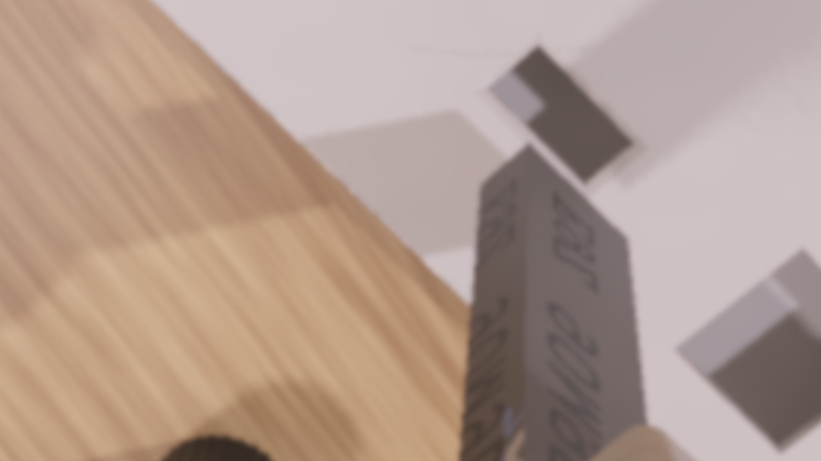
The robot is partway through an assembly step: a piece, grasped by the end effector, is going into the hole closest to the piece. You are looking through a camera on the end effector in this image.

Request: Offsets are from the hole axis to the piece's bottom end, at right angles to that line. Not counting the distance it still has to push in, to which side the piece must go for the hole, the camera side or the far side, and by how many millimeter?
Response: To the camera side, 5 mm.

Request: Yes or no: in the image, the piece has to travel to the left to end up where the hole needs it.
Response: No
